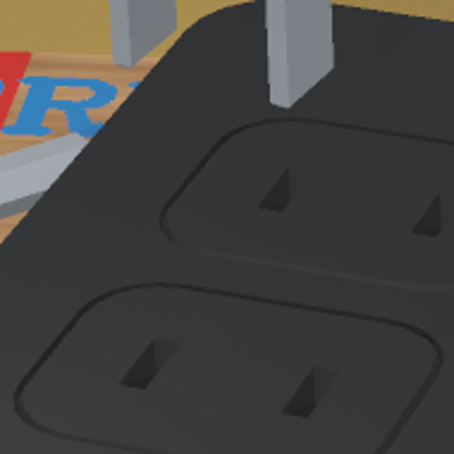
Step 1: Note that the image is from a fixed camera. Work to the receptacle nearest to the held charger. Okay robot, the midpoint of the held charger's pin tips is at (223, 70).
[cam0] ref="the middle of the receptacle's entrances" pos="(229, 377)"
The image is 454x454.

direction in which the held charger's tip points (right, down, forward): [0.01, 0.81, 0.59]
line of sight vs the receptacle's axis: 58.7 deg
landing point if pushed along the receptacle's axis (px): (237, 371)

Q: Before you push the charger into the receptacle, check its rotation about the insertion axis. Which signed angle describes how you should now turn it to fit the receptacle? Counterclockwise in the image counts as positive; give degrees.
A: +8.5°

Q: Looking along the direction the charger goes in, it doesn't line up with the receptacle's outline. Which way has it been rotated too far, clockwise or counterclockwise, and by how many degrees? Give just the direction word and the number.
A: clockwise 8.5

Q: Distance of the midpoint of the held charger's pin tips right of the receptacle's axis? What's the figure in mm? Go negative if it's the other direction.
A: 0.6

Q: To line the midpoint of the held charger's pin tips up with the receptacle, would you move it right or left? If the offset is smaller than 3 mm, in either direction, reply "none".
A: none

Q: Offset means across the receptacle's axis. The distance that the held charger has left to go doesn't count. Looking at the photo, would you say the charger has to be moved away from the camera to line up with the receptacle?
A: No

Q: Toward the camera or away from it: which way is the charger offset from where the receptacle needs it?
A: Away

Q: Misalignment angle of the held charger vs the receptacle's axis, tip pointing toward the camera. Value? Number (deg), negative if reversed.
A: -1.3

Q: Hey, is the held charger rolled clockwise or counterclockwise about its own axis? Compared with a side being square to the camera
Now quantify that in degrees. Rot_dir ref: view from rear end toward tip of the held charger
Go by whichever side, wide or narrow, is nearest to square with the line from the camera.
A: clockwise, 31.6 deg
